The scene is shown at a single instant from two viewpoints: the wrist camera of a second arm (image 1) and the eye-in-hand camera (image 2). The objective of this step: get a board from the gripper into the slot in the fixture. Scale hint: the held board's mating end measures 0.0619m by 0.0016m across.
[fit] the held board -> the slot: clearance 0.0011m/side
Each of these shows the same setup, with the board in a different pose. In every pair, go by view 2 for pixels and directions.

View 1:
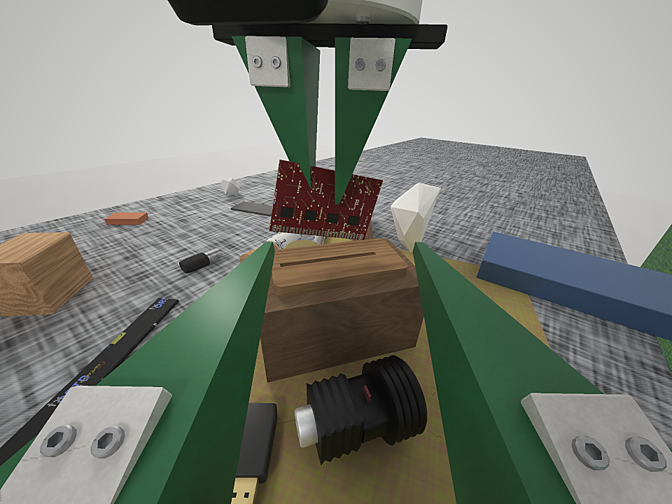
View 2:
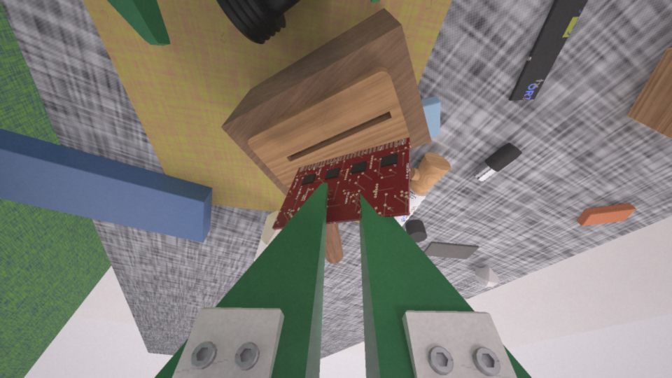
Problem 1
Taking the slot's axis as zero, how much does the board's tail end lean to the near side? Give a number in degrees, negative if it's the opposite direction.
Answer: -6

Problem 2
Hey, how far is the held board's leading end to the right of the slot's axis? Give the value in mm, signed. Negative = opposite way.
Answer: 6.8

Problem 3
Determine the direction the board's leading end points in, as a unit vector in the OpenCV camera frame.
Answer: [0.21, -0.76, 0.62]

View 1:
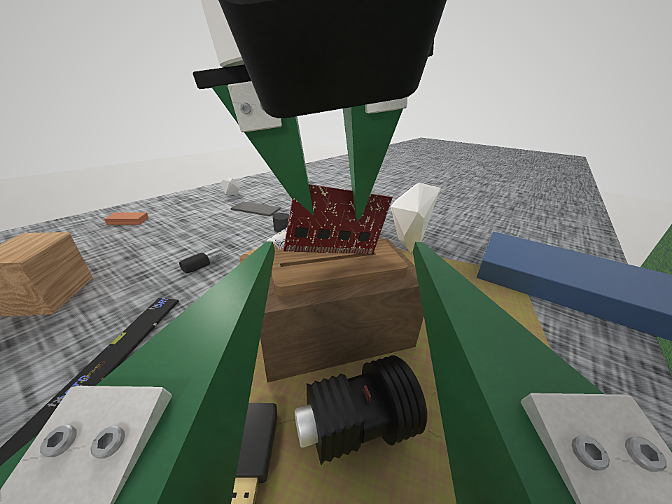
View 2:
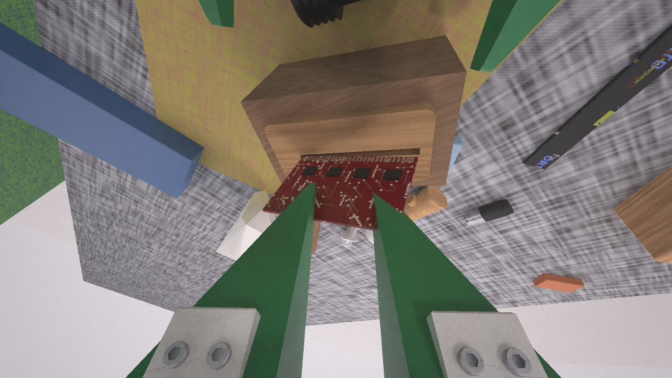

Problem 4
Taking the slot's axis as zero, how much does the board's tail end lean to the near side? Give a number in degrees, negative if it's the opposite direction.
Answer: -4

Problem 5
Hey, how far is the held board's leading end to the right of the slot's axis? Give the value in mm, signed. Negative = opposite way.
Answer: -0.9

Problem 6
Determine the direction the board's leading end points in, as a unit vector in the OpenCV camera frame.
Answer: [0.38, -0.71, 0.59]

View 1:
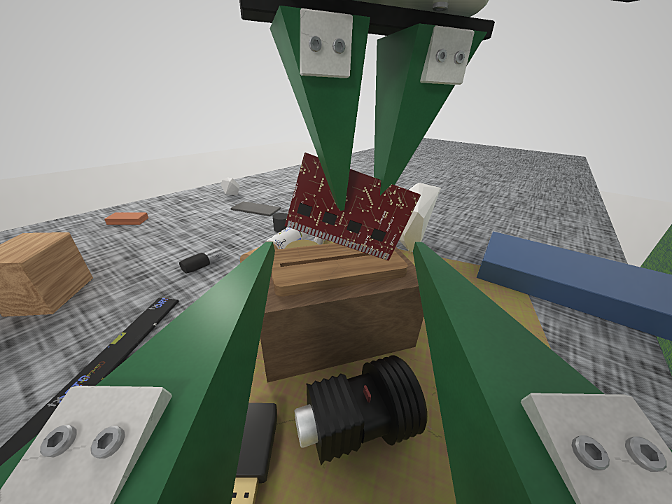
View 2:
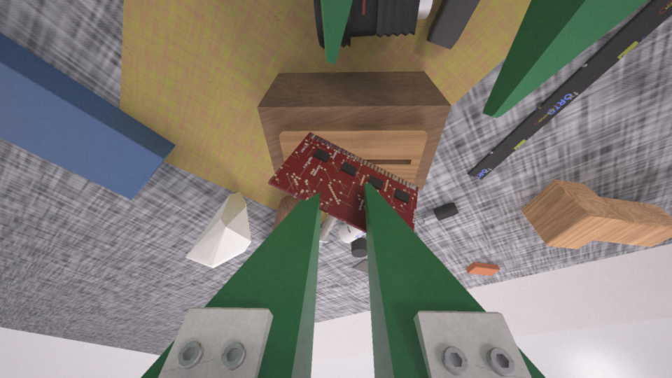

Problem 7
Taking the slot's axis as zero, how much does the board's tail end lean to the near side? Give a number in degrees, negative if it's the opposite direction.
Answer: 3

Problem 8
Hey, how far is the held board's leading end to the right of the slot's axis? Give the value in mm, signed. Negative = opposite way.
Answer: 2.7

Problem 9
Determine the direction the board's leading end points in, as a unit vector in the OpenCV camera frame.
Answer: [0.32, -0.65, 0.69]

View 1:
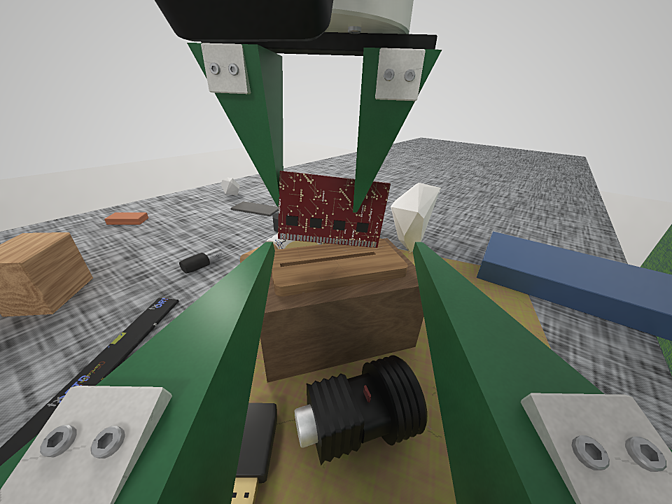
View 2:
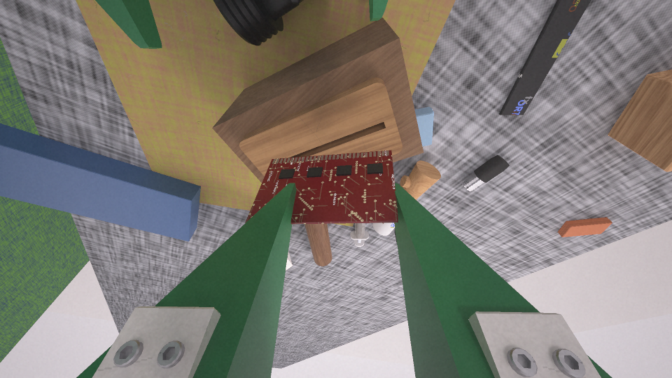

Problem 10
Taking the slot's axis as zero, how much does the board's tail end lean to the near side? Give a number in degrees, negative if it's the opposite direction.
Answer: -5

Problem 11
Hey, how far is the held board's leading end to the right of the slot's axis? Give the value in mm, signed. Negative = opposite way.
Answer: 0.7

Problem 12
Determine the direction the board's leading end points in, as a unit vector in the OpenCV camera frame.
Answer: [0.09, -0.76, 0.65]
